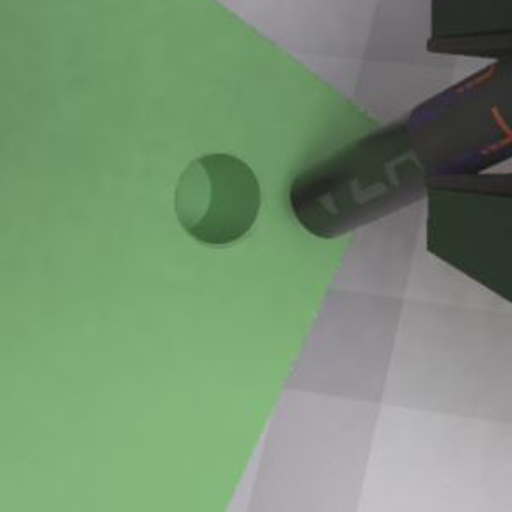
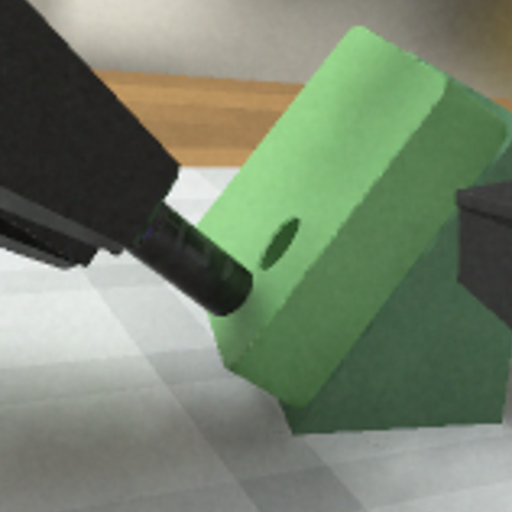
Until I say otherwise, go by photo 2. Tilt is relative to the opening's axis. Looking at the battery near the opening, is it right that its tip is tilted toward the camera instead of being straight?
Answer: No
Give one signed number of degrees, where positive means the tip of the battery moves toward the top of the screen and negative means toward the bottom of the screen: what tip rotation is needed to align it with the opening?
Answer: 5
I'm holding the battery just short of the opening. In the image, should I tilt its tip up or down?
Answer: Up
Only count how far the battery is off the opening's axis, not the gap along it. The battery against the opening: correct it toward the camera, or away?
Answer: away
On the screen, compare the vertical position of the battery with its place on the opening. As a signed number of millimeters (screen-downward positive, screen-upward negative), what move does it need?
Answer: -12.6 mm
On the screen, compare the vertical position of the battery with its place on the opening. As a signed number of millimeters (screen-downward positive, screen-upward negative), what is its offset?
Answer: +12.6 mm
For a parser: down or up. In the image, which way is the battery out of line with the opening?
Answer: down
